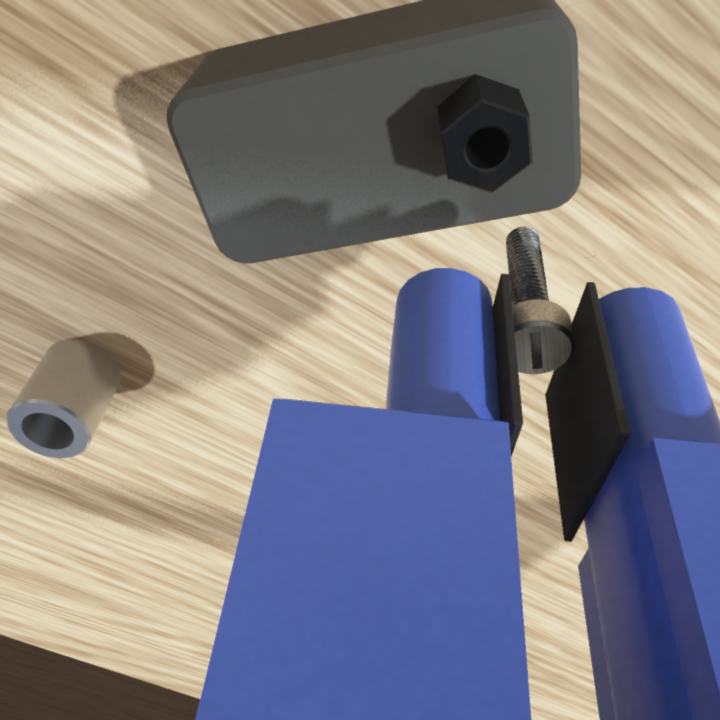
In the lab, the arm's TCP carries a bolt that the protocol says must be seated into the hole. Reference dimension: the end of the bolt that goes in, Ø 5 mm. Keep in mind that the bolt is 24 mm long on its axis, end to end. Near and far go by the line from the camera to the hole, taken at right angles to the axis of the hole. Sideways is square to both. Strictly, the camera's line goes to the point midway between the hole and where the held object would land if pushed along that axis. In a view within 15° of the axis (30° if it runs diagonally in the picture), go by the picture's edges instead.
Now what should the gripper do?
Swing the bolt's tail end 4.8° right and 5.2° closer to the camera, pivoting on its tip. Move the bolt 1.4 mm left and 13.7 mm closer to the camera. Then slide it straight in.
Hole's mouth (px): (487, 149)
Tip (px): (522, 239)
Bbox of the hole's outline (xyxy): [466, 128, 509, 169]
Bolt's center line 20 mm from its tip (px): (533, 331)
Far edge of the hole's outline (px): (492, 168)
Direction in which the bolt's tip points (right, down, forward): [0.09, -0.71, 0.69]
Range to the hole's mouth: 10.2 cm
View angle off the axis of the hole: 22.9°
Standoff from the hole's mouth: 3.3 mm
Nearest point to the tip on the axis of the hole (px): (490, 158)
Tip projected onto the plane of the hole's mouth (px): (519, 228)
